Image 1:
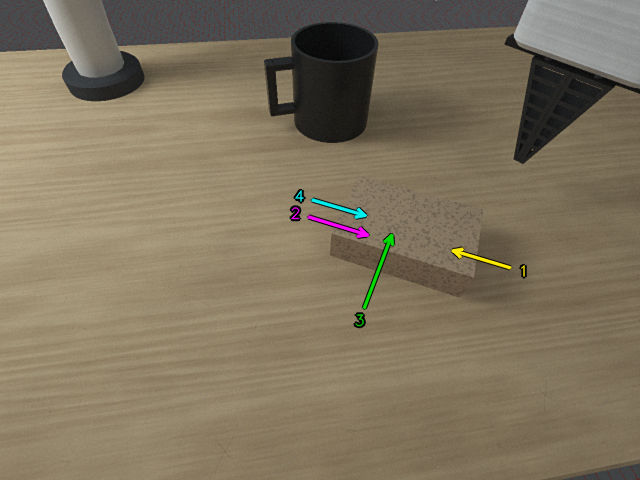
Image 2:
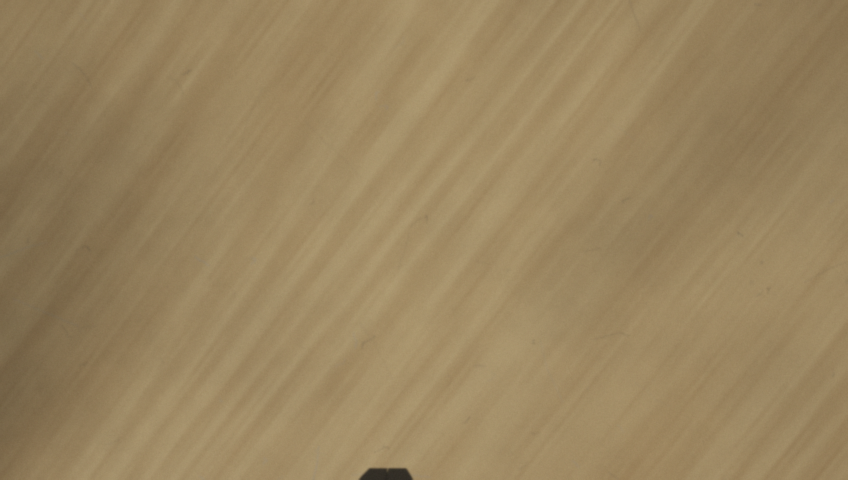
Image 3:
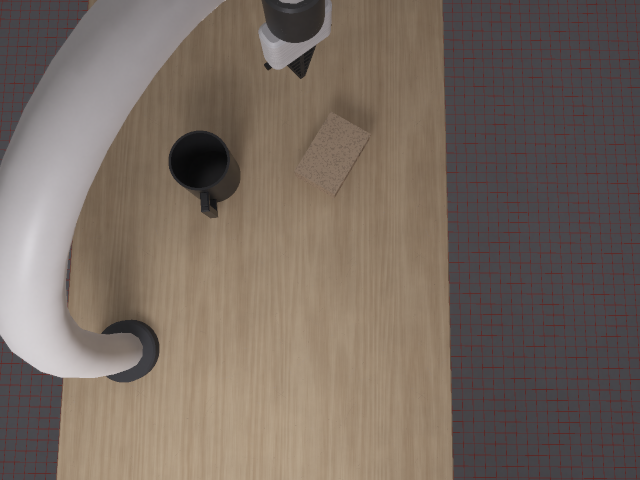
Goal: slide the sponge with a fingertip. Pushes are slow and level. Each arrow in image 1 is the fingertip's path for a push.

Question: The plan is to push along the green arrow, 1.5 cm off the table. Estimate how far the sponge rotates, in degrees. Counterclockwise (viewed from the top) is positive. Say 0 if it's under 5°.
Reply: -22
